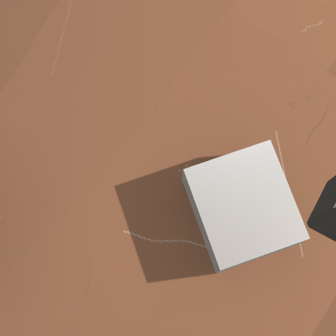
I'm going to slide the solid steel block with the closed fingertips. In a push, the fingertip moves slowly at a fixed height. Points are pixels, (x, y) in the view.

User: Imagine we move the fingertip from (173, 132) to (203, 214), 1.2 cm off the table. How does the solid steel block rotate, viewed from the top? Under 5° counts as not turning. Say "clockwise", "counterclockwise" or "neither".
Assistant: counterclockwise
